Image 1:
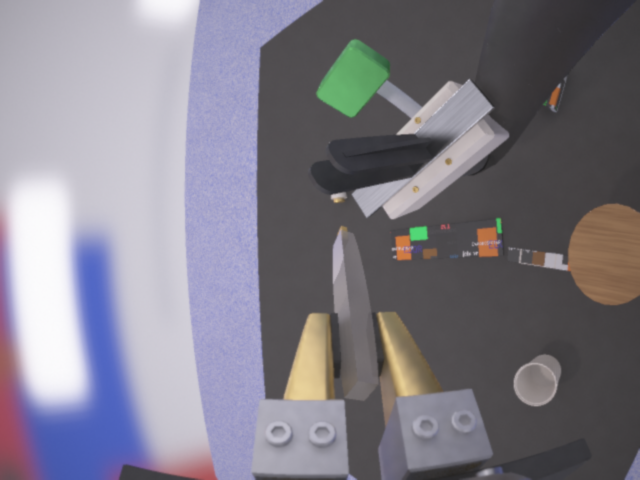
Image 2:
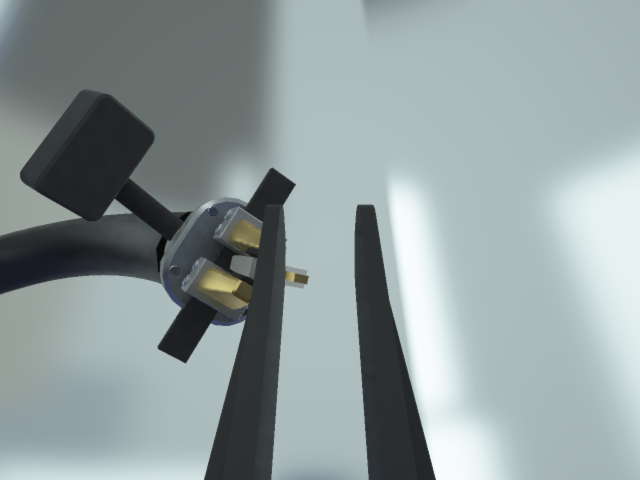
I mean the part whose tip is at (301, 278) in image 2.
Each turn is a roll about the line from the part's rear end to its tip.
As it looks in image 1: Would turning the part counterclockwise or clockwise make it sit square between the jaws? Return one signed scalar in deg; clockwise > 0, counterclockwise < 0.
-20
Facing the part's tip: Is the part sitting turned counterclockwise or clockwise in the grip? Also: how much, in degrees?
20° counterclockwise
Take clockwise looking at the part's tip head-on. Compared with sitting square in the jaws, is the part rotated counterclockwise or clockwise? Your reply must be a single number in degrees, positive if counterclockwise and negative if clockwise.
20
